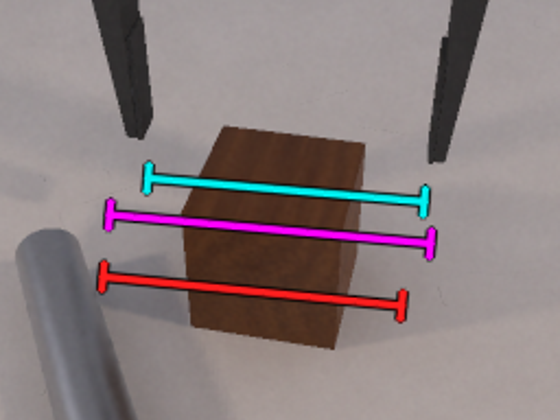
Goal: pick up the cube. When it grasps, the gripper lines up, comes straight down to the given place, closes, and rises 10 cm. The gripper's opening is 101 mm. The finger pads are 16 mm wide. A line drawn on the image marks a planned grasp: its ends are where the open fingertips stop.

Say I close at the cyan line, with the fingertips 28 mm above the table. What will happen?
It's held firmly, and lifts cleanly.
